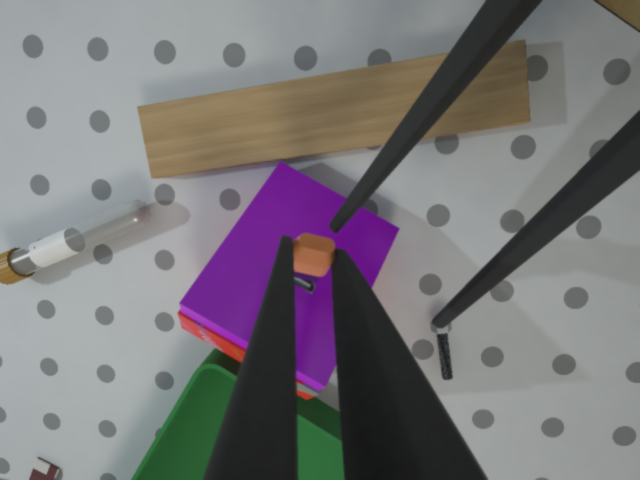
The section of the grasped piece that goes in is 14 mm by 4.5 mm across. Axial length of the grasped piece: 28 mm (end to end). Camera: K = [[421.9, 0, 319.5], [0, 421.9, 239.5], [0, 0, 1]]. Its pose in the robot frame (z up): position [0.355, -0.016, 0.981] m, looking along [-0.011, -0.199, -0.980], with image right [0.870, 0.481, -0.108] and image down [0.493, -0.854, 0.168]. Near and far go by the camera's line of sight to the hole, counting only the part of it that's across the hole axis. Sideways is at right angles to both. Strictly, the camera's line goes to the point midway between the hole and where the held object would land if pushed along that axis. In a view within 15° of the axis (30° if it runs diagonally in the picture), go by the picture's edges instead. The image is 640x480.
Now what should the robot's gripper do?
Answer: Tilt the grasped piece's back end 5° closer to the camera, pivoting on its leading end. Twist it 18° clockwise, as seen from its back end. Then guide it straight in.
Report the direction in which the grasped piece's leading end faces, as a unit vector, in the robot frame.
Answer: [0.03, -0.70, -0.72]
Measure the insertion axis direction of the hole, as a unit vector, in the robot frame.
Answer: [0.00, -0.63, -0.77]
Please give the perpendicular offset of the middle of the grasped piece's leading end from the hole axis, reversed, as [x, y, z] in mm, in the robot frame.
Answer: [0.0, 0.0, 0.0]
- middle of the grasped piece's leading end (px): [302, 274]
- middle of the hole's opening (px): [299, 279]
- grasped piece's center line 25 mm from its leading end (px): [315, 246]
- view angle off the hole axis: 22°
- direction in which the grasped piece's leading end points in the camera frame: [-0.24, 0.49, 0.84]
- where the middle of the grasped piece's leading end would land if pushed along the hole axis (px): [299, 279]
